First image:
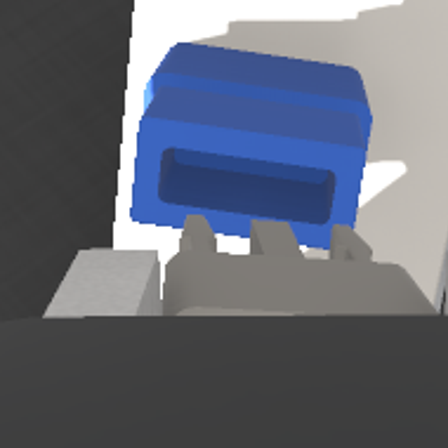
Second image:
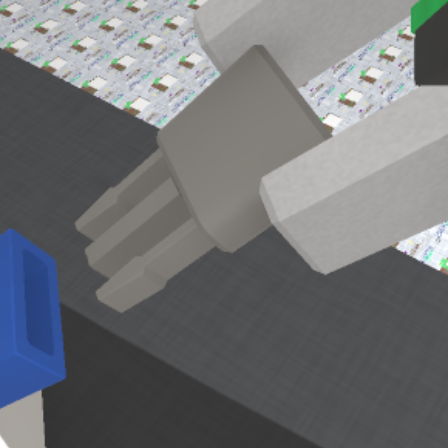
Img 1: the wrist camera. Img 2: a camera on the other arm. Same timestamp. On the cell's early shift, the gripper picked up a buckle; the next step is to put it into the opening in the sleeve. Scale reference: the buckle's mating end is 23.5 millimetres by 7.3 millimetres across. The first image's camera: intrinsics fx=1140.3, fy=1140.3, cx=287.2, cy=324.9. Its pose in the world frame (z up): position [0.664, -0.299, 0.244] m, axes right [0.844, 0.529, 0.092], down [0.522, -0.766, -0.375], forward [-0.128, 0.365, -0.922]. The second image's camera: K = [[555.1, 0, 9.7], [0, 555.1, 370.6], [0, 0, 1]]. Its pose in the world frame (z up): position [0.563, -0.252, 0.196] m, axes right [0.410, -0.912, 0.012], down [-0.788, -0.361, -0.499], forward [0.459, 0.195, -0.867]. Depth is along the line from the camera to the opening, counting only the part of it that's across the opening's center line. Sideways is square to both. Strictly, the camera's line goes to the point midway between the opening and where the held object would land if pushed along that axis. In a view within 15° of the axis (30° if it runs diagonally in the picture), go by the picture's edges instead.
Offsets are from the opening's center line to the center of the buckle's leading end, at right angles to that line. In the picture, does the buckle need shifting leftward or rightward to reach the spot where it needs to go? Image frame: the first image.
It needs shifting leftward.
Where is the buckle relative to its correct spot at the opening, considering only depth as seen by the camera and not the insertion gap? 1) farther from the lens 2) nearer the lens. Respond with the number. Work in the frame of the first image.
1
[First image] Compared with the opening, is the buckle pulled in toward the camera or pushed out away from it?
Pushed out
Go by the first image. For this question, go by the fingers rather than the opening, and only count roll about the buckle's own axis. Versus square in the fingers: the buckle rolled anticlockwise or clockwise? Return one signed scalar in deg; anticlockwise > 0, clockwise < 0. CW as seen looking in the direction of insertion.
-6
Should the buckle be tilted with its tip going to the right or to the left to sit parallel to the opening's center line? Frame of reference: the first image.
Right
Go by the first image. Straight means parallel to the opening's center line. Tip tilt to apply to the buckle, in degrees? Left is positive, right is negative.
-7°
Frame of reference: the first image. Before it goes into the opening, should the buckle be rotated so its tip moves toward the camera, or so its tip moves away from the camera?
It should be rotated so its tip moves toward the camera.
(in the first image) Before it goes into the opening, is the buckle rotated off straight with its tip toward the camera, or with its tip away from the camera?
It's rotated with its tip away from the camera.
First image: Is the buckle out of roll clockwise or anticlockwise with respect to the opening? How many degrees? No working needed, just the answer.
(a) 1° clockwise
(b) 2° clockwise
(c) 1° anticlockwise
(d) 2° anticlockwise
d
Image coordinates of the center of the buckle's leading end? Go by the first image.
[266, 247]
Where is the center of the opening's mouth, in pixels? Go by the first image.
[246, 186]
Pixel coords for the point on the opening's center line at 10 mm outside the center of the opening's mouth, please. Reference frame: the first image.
[243, 207]
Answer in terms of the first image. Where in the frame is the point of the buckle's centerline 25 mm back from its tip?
[289, 308]
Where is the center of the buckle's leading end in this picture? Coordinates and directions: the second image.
[97, 266]
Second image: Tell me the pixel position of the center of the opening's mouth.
[38, 300]
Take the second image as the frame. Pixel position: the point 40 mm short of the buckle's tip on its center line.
[287, 114]
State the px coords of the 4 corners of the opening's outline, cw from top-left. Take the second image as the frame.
[22, 246], [47, 264], [54, 358], [27, 343]
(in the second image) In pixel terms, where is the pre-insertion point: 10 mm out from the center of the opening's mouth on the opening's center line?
[76, 277]
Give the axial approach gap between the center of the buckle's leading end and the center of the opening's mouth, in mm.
12.6 mm
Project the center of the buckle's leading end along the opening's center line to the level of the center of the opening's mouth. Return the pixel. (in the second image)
[49, 294]
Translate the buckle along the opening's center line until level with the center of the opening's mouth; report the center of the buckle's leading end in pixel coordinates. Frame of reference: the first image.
[269, 218]
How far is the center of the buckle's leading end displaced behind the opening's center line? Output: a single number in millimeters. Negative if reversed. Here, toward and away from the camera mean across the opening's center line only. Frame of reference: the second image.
+5.5
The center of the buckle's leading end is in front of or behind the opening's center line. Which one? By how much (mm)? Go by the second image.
Behind, 5.5 mm
